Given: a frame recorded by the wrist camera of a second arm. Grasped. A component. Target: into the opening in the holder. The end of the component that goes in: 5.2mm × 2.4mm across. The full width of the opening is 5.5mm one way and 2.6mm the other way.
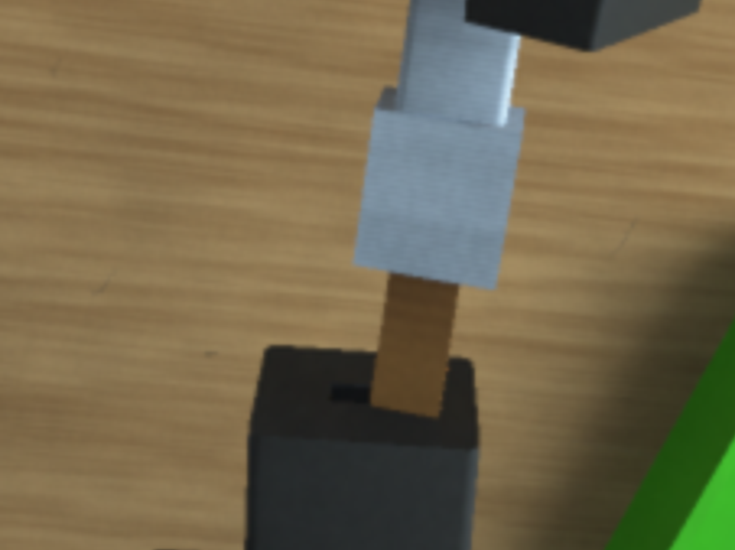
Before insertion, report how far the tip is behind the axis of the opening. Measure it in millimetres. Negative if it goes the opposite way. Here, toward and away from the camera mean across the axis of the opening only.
-2
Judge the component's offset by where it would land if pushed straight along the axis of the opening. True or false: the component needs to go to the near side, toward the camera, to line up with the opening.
False
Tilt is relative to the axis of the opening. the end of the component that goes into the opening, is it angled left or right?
left
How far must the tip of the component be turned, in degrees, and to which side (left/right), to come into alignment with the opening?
4 degrees, right
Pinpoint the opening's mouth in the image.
(366, 394)
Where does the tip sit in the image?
(405, 404)
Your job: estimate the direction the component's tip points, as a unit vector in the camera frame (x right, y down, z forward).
[-0.12, 0.94, 0.32]
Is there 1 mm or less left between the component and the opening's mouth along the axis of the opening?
yes
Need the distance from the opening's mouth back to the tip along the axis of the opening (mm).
0 mm
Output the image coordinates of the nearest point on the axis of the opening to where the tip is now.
(366, 390)
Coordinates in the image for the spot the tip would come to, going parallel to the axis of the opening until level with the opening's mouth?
(405, 408)
